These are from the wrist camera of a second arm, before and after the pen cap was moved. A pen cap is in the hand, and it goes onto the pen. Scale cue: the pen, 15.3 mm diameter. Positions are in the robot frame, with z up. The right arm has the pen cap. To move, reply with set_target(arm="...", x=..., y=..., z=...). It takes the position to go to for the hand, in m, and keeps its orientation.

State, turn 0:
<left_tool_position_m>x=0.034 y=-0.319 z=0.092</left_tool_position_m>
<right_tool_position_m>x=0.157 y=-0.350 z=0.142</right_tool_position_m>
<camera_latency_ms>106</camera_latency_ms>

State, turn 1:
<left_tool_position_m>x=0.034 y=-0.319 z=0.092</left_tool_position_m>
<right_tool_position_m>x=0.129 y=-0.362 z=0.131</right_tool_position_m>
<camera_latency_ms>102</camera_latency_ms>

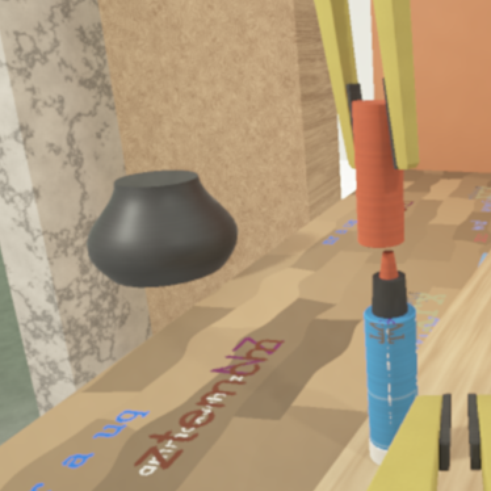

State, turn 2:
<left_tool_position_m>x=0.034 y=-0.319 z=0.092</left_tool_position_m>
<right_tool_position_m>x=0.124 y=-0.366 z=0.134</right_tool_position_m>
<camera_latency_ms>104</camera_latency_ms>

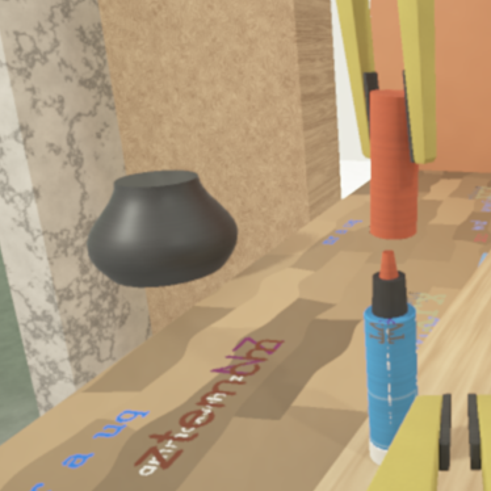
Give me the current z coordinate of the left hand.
0.092
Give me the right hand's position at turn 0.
x=0.157 y=-0.350 z=0.142
